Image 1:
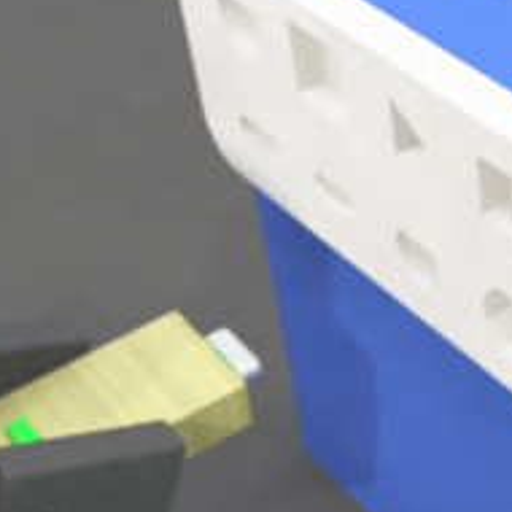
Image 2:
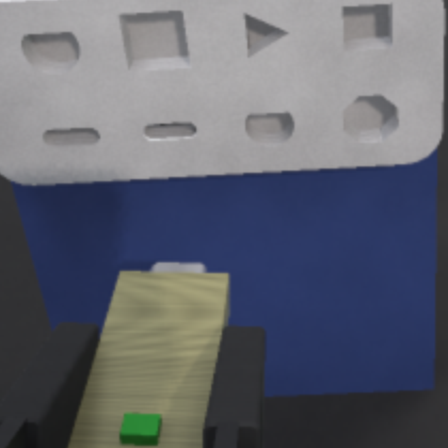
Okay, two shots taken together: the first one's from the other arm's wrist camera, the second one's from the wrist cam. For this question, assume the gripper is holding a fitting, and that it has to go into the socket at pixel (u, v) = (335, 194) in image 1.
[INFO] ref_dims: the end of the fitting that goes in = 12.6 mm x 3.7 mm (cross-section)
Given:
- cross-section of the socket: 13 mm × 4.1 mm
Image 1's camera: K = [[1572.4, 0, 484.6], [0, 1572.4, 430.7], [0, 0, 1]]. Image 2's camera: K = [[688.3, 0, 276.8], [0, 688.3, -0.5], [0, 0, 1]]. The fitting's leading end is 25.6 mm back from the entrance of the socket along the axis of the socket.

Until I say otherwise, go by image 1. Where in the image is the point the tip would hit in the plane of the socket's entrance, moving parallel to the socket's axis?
(359, 290)

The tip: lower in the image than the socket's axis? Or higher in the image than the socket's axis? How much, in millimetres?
lower, 17.2 mm

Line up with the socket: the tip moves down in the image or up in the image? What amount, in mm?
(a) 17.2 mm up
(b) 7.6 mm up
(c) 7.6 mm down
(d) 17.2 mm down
a

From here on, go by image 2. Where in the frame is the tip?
(179, 269)

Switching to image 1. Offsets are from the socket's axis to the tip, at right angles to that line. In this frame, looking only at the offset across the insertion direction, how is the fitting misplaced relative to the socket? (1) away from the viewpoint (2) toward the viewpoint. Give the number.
1

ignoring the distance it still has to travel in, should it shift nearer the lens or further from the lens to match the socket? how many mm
nearer the lens, 10.1 mm

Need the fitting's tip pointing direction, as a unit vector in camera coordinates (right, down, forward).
[0.78, -0.46, 0.41]

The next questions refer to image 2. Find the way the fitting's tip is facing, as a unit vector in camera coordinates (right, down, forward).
[0.01, -0.38, 0.92]

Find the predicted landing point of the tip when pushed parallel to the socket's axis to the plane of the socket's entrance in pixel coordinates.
(193, 195)

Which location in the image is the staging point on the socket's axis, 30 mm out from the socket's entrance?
(146, 212)

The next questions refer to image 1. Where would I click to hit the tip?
(242, 351)

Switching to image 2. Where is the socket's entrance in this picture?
(169, 131)

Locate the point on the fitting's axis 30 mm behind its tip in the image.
(156, 390)

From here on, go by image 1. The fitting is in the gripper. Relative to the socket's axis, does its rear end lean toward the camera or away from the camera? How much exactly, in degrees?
0 degrees

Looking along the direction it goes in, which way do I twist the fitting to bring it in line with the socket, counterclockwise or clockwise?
Twist it 5° counterclockwise.

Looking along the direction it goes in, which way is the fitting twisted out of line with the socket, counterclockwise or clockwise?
It's twisted 5° clockwise out of line.

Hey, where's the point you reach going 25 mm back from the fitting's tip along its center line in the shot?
(120, 415)

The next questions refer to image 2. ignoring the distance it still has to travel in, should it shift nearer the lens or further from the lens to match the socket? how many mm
nearer the lens, 17.5 mm

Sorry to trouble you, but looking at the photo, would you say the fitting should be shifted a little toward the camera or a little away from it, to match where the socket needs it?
toward
